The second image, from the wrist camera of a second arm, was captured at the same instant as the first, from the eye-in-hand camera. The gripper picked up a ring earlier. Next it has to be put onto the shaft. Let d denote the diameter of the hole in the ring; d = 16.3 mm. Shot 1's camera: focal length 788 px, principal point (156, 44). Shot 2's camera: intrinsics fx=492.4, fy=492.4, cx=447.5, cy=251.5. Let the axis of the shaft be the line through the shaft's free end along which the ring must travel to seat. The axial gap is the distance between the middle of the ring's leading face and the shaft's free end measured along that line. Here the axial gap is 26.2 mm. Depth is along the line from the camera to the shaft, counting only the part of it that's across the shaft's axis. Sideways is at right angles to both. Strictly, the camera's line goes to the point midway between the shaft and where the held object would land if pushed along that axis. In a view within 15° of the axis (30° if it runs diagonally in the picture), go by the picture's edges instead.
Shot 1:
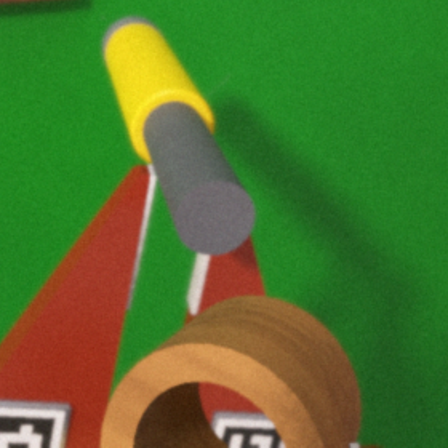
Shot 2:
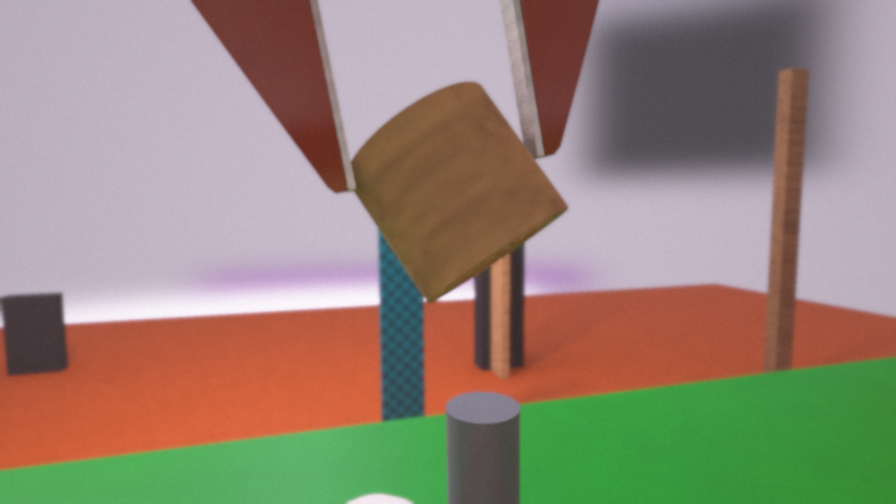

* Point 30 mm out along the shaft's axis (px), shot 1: (274, 340)
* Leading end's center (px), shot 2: (498, 257)
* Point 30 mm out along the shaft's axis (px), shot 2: (480, 225)
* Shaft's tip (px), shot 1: (215, 218)

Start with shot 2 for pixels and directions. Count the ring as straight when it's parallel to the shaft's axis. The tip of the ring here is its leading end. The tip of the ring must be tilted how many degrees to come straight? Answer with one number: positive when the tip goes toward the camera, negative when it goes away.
-11.0°

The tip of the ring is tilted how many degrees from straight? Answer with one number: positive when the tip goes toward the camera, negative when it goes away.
+11.0°
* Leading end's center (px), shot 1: (262, 393)
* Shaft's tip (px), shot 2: (482, 406)

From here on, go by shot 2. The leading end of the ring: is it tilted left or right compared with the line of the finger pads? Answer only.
Right

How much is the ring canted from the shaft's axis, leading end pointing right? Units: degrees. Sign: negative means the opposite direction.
33.9

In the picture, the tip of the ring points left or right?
right
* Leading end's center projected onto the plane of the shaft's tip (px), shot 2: (499, 435)

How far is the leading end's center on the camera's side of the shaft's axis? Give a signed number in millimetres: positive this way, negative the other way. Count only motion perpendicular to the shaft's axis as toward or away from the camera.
9.7

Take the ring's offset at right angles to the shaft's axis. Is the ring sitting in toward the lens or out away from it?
in
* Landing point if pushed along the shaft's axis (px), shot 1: (214, 278)
